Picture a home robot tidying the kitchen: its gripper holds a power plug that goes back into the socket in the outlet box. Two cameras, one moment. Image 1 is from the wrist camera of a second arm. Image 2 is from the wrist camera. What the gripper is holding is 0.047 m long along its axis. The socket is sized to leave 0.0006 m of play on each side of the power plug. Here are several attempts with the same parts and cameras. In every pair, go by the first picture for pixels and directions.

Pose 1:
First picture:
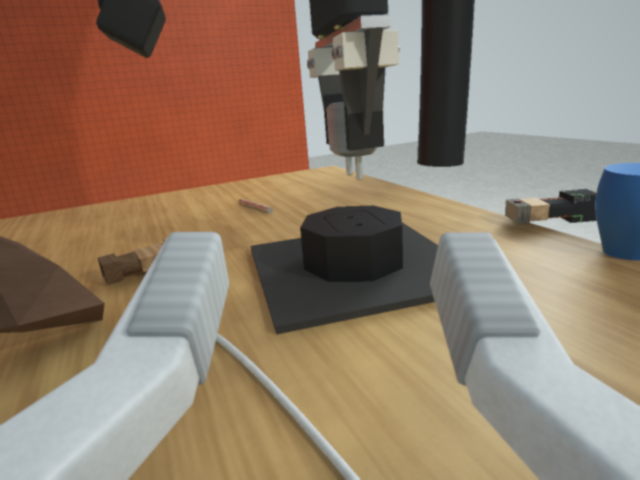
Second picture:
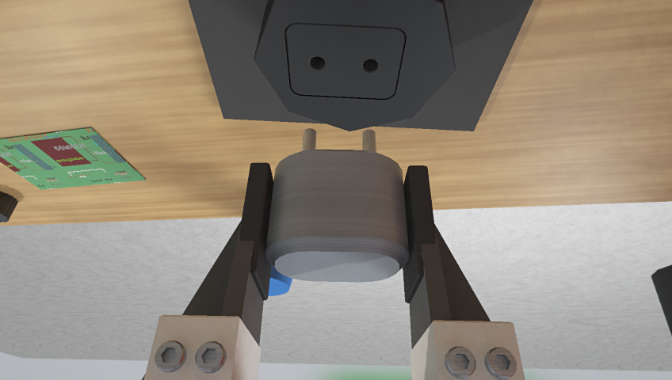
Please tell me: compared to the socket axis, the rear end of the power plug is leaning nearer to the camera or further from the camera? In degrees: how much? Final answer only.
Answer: Further, 2°
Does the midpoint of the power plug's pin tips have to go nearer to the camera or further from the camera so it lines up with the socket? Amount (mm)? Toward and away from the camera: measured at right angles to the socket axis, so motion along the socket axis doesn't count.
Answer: Nearer, 0.4 mm
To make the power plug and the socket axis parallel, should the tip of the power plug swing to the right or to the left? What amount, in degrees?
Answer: 0°

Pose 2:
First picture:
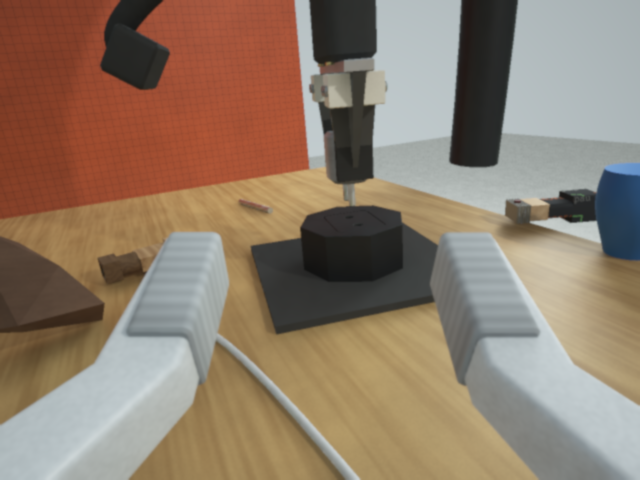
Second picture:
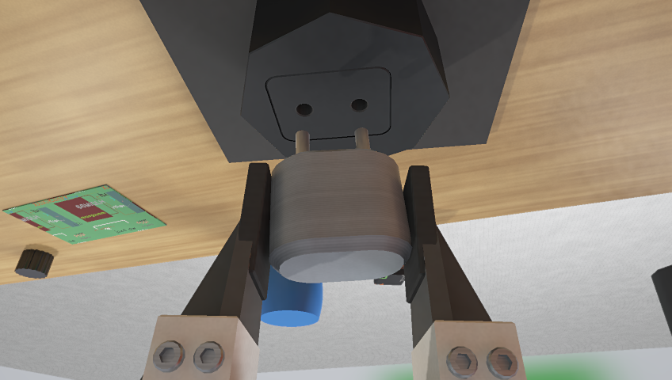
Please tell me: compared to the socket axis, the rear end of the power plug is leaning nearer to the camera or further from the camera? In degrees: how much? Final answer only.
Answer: Further, 3°
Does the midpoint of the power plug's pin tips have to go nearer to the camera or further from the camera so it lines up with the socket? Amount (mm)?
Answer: Further, 0.4 mm
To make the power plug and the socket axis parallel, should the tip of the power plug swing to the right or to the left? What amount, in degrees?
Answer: 0°

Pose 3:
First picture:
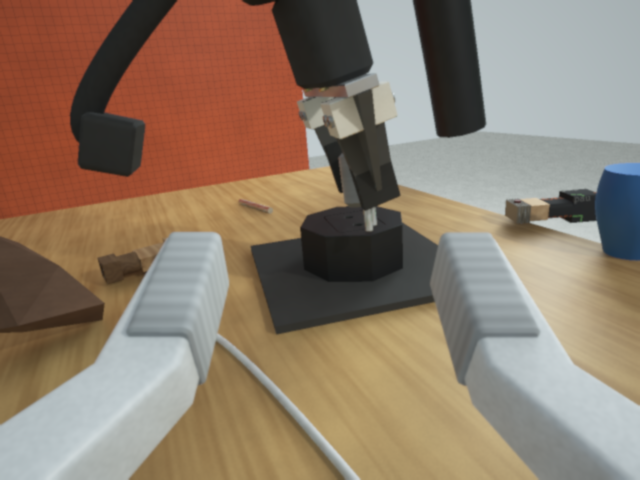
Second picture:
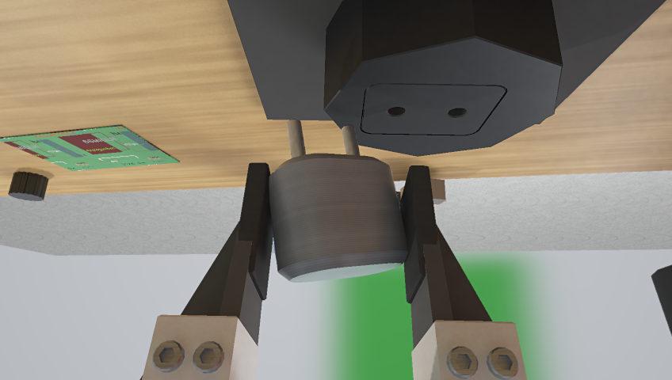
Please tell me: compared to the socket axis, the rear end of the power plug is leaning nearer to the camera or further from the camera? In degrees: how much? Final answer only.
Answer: Further, 10°
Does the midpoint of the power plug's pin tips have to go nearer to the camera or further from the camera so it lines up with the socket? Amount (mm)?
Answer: Further, 30.9 mm
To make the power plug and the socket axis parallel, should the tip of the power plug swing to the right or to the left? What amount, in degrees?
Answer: Left, 4°

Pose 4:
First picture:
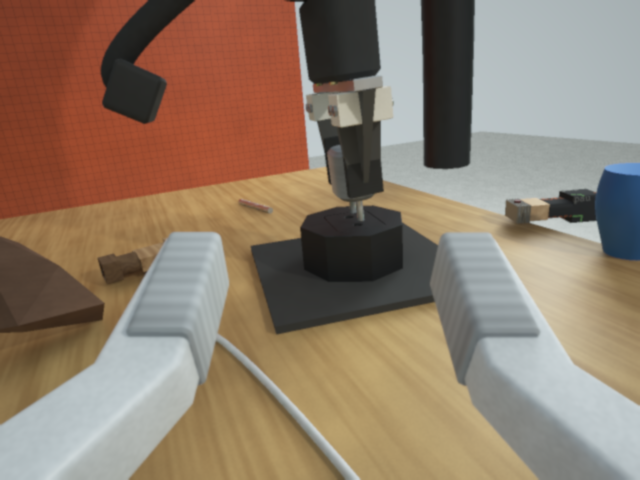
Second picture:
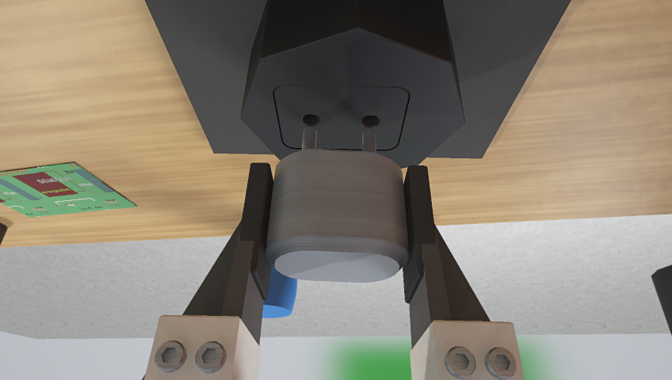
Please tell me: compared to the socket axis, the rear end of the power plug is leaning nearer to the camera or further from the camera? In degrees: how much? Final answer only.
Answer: Nearer, 1°
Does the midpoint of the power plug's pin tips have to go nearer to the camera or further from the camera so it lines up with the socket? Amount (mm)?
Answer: Nearer, 0.5 mm
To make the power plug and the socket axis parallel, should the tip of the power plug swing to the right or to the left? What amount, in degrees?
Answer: Left, 3°

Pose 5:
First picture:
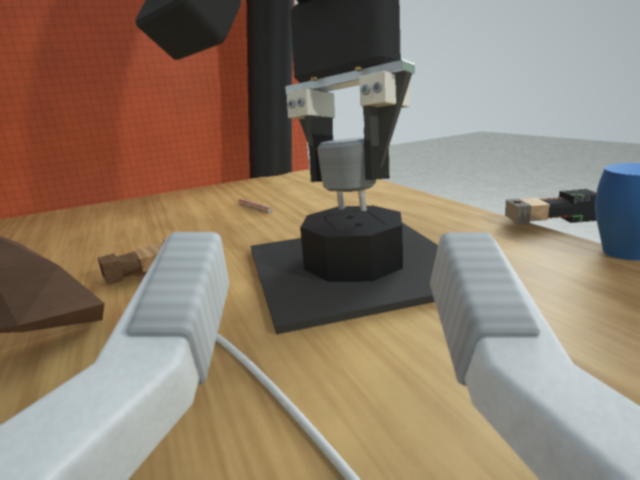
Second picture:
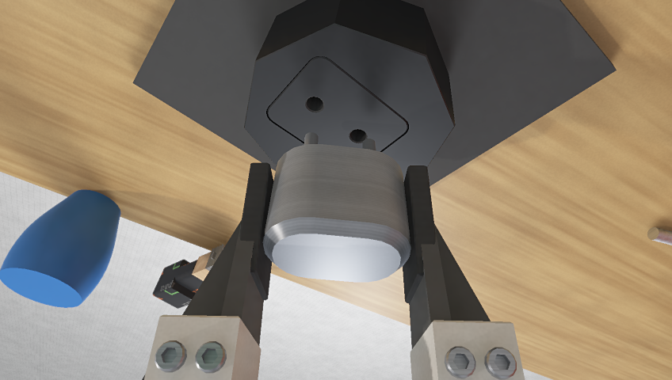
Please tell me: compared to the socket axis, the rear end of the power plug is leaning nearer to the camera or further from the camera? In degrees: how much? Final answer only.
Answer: Further, 3°
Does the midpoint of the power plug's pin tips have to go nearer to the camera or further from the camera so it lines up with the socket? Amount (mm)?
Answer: Nearer, 3.2 mm
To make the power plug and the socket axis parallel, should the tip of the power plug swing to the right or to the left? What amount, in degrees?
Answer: Left, 4°
